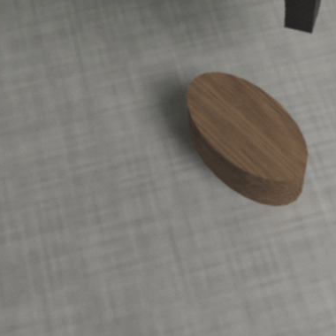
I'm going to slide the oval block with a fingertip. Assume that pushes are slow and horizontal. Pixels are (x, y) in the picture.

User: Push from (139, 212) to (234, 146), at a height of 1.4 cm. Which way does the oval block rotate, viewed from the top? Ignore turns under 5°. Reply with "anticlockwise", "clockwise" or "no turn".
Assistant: no turn
